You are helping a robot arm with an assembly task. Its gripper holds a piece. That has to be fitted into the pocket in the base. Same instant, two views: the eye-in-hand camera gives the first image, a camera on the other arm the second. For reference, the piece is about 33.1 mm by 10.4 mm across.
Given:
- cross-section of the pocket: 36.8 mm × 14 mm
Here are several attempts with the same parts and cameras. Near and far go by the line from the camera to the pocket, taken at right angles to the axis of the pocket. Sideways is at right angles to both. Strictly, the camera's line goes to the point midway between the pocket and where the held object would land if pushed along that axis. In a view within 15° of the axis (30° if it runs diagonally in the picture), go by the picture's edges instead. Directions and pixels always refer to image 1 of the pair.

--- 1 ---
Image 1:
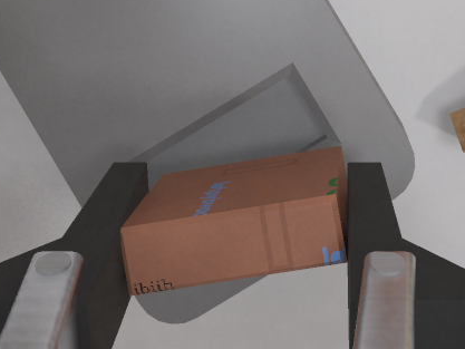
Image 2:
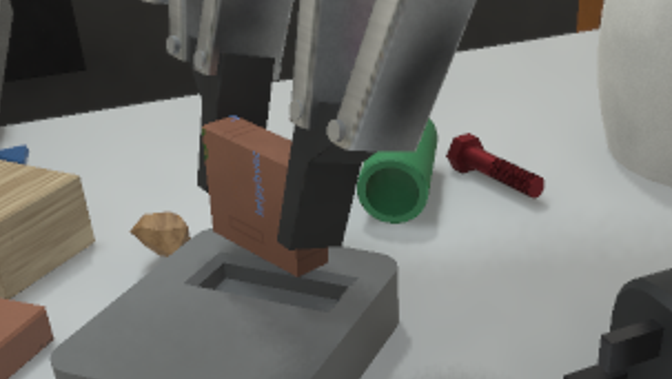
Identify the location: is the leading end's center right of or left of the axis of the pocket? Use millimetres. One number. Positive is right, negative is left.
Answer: 7.7
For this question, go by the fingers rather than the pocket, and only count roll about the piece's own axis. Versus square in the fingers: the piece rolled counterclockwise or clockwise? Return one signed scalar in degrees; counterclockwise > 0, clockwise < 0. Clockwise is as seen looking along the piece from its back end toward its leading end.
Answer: 10
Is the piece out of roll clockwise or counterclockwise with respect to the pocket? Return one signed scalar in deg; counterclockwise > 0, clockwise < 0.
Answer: -21
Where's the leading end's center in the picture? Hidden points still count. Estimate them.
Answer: [257, 186]
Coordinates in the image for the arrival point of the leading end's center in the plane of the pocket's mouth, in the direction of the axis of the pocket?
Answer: [260, 179]

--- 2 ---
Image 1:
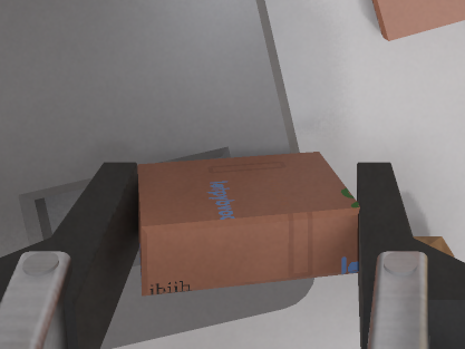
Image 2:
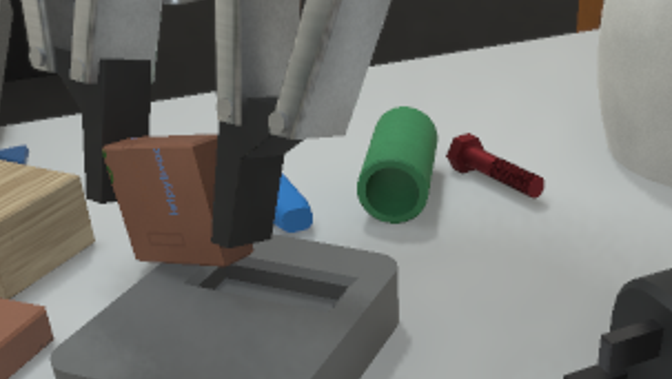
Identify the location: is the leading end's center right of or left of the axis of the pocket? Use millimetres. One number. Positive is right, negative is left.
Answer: 18.7
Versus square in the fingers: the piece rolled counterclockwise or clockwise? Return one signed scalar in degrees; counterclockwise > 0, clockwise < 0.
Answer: 0
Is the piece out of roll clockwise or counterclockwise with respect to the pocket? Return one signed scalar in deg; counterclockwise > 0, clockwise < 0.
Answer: -13
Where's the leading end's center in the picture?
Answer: [230, 184]
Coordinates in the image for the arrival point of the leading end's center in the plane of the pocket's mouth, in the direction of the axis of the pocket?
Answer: [233, 177]

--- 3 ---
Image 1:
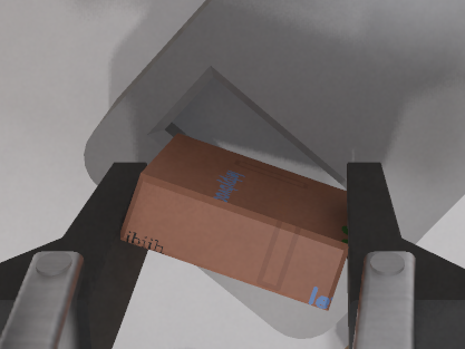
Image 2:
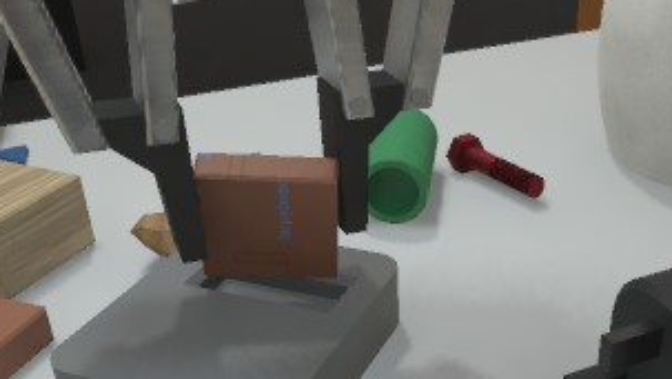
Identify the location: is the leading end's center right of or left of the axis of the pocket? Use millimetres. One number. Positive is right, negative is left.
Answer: -0.7
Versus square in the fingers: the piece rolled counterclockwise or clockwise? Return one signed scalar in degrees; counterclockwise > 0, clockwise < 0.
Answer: -19
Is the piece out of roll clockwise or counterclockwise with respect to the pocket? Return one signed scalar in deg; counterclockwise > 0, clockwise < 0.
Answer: 23
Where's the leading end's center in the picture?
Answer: [254, 187]
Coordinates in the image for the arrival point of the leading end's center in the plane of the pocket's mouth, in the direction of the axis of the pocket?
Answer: [255, 180]

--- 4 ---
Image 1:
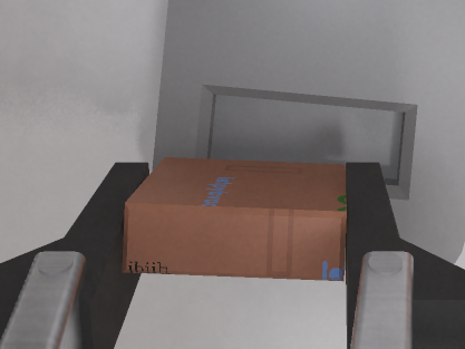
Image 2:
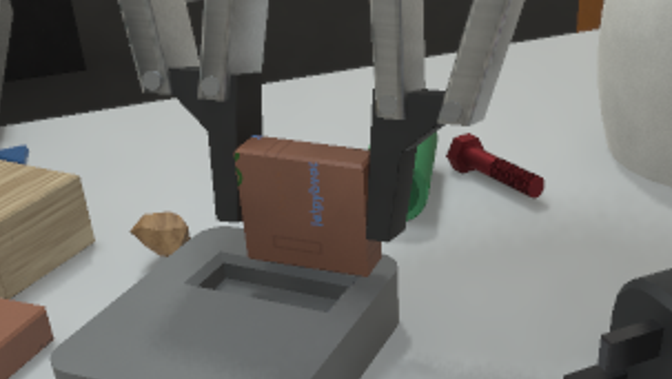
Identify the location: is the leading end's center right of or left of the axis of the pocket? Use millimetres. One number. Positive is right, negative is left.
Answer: -9.3
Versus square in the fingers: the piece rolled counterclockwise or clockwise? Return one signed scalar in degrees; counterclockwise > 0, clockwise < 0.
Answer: -2
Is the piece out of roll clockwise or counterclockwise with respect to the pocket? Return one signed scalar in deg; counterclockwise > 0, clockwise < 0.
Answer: 3
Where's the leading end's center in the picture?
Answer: [254, 187]
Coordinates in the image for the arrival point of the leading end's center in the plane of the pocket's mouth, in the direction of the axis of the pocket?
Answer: [255, 183]
